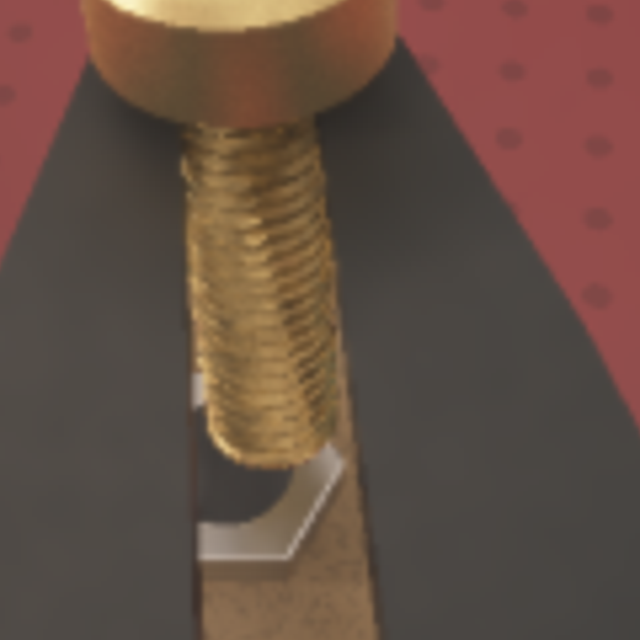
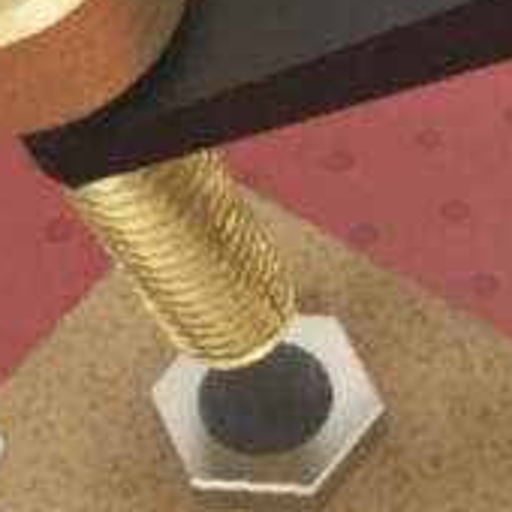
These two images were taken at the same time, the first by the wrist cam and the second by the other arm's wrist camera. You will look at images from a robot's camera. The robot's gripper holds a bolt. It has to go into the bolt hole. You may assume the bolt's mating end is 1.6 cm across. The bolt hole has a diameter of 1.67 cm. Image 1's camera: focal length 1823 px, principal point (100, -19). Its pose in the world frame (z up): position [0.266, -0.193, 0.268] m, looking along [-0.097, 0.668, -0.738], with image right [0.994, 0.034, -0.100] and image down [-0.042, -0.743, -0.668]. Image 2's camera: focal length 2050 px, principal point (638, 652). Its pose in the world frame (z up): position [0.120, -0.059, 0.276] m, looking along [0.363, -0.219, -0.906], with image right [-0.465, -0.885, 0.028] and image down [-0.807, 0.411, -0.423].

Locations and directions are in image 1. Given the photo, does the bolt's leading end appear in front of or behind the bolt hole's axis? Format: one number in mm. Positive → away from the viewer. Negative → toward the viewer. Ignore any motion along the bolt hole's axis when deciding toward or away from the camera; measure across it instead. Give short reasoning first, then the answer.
Image 1: leading end at (272, 417), bolt hole at (225, 461)
Image 2: leading end at (231, 312), bolt hole at (265, 397)
Let g be the gap along the axis, d the offset away from image 1's camera, and s the offset to the right in image 1
s ≈ 6.1 mm
In image 1 it looks 4.5 mm out along the axis: 0.46 g + 0.89 d - 0.03 s = 4.5
In image 2 it looks 10.6 mm out along the axis: 0.55 g - 0.21 d + 0.81 s = 10.6
Solving: g = 10.3 mm, d = 0.0 mm
So: 0.0

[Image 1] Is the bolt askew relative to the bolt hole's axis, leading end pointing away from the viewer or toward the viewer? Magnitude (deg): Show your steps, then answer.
If it were straight, the bolt would be seen about 29° from end-on
It's seen about 39° from end-on
Its back end leans 39 - 29 = 10° away from the viewer, so its leading end points toward the viewer
So: Toward, 10°
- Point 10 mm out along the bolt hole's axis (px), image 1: (221, 421)
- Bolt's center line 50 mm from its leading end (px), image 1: (247, 101)
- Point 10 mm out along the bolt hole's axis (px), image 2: (253, 351)
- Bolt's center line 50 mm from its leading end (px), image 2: (70, 58)
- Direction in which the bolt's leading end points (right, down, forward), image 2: [0.12, 0.33, 0.94]
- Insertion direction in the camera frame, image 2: [-0.03, 0.42, 0.91]
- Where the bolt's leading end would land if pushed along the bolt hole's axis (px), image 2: (244, 360)
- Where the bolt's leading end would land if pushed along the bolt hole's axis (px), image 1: (275, 459)
